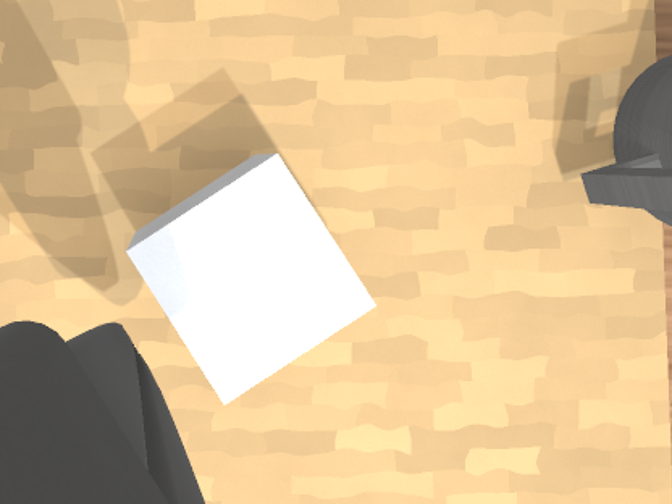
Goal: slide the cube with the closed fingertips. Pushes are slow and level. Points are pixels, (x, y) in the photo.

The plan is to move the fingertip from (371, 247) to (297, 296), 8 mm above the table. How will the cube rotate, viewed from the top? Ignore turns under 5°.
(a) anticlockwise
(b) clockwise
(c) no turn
b
